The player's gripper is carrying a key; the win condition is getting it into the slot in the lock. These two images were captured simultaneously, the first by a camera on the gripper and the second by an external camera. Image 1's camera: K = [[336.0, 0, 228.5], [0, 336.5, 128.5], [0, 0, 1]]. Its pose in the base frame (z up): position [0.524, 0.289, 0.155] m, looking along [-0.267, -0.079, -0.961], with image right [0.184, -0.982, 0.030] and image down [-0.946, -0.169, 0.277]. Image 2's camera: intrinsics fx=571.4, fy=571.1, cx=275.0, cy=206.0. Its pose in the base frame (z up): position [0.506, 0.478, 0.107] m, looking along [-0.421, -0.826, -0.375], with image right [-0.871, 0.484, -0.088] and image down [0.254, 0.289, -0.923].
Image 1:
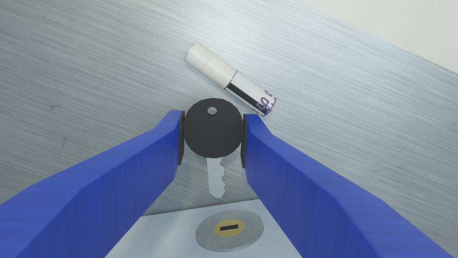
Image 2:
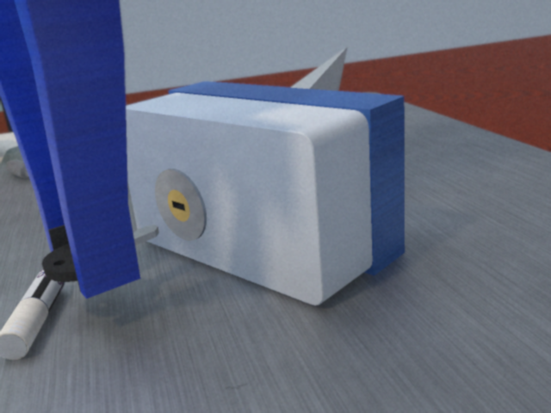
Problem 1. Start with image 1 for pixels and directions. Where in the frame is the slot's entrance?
(229, 227)
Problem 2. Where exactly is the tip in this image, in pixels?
(218, 196)
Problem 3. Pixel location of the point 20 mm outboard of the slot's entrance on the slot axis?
(222, 186)
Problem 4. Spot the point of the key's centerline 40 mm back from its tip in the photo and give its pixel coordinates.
(212, 107)
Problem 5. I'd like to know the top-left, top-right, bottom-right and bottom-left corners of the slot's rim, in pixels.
(220, 227), (237, 224), (238, 228), (220, 230)
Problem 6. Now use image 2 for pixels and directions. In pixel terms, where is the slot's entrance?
(178, 205)
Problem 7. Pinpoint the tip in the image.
(157, 228)
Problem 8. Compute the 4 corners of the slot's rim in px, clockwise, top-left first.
(171, 200), (184, 204), (185, 211), (172, 207)
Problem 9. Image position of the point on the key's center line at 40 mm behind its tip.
(57, 268)
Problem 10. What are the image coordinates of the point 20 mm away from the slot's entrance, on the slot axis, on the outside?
(137, 223)
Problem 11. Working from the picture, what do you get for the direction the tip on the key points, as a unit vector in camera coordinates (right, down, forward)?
[0.73, -0.32, 0.60]
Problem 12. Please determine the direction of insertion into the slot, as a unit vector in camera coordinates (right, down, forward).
[0.66, -0.33, 0.67]
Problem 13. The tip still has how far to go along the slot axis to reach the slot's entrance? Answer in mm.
13.6 mm
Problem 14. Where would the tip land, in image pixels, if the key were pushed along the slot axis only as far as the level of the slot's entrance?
(184, 216)
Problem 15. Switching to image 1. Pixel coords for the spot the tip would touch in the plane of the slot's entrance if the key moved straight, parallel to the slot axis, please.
(223, 223)
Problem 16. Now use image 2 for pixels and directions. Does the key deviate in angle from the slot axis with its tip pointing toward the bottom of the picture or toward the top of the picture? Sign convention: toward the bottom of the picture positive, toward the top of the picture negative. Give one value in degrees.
2
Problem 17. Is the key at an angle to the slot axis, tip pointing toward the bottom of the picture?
yes
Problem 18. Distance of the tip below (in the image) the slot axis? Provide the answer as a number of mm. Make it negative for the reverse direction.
4.8
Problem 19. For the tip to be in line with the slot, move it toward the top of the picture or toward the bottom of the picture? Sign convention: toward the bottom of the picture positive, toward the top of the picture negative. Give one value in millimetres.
-4.8
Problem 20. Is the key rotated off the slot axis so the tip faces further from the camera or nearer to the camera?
nearer
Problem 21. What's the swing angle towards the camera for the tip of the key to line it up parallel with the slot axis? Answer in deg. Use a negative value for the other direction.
-5
